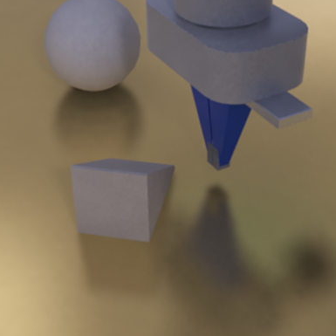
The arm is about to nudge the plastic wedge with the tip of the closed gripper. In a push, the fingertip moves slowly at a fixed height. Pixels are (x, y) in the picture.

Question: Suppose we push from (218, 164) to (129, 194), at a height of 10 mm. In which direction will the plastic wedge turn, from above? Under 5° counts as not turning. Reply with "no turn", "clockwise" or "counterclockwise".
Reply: counterclockwise
